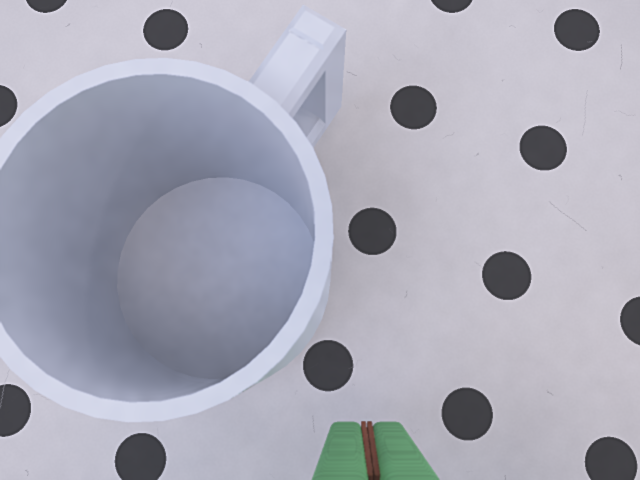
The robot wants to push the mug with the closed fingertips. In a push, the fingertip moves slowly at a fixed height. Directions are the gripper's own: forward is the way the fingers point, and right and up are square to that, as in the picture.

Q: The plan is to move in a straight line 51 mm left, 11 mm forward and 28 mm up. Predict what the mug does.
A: It slides, and turns clockwise by about 35° (seen from above).

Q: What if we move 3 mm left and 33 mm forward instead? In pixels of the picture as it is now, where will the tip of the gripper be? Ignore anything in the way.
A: (350, 383)
